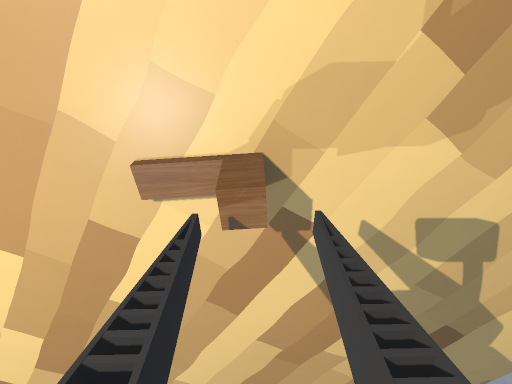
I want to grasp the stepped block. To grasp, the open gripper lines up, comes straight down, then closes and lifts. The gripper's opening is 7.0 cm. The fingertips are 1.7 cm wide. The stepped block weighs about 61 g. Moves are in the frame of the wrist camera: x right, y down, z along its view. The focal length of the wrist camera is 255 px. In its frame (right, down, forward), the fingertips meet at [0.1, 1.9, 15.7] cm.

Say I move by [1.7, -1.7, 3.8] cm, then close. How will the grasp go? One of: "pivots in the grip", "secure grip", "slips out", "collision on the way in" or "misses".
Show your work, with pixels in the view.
Open fingertips: [233, 195] and [325, 193]
Their height above the table: 4.3 cm
Way in: a finger hits the stepped block at [231, 198].
Answer: collision on the way in

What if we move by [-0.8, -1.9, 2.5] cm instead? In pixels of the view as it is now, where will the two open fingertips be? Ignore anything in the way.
[196, 192] and [294, 190]

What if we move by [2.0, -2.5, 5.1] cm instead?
[238, 186] and [324, 184]

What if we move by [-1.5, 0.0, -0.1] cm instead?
[175, 224] and [289, 222]

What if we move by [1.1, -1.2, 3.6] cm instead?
[224, 203] and [317, 201]

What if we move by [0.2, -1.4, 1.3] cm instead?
[206, 201] and [312, 198]

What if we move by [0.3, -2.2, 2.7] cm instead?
[212, 188] and [309, 186]

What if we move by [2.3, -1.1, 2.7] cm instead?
[240, 205] and [338, 202]
